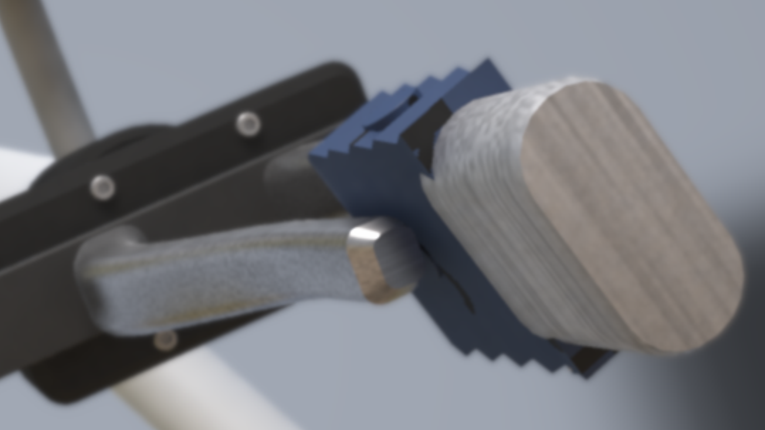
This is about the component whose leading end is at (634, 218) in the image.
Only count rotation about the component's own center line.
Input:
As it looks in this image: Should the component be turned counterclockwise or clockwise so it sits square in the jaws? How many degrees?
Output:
17° clockwise
